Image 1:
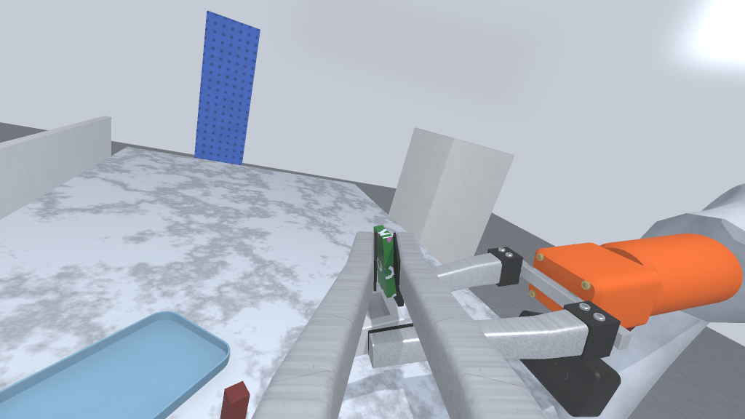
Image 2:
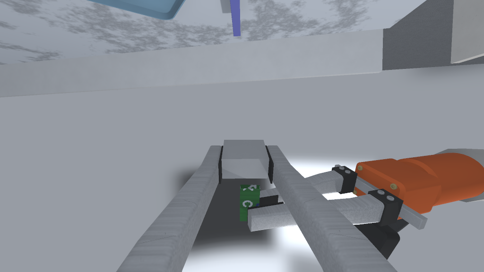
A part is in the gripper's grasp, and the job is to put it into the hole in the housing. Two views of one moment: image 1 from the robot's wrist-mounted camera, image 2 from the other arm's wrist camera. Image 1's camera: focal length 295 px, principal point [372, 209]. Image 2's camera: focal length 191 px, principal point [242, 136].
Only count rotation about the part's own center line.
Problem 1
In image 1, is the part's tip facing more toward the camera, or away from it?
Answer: away

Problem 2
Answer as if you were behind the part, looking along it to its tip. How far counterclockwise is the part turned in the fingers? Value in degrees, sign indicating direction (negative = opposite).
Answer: +17.1

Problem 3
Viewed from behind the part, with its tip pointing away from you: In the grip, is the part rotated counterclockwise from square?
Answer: yes
